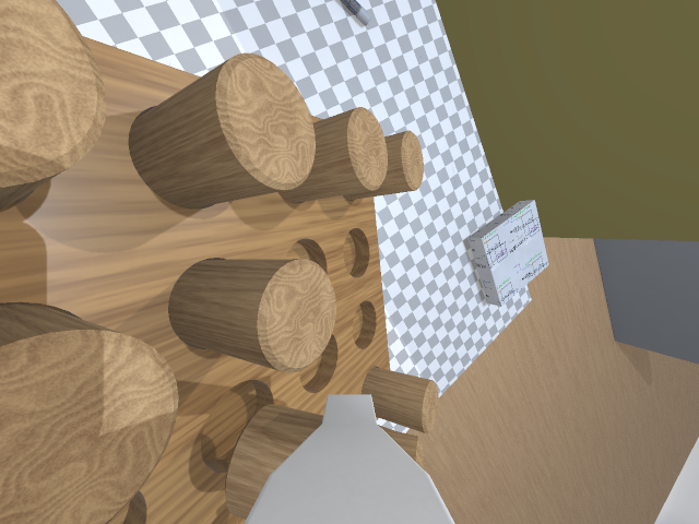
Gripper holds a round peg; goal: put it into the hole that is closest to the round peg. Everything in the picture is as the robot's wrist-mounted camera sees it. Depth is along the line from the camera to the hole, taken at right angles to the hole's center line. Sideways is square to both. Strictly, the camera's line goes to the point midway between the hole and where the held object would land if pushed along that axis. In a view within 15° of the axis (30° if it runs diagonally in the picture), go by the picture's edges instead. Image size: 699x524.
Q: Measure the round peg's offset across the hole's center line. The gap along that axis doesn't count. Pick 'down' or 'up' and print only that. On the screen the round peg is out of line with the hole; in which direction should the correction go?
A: up

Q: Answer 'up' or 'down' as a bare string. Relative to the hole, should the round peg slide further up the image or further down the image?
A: up

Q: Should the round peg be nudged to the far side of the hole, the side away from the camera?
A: Yes

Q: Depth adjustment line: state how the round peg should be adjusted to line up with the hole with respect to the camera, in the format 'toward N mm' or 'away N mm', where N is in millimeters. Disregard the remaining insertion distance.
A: away 3.7 mm

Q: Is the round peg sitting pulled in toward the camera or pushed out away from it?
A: Pulled in toward the camera, 3.7 mm.

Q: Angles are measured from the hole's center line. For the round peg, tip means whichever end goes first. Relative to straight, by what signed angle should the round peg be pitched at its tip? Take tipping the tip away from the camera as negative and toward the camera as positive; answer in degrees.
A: -13°

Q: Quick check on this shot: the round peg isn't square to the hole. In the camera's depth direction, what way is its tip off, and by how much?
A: Toward the camera, 13°

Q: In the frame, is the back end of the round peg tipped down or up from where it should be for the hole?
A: up

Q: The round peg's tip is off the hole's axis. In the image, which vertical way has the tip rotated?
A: Down

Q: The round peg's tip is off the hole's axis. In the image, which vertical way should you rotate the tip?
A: Up
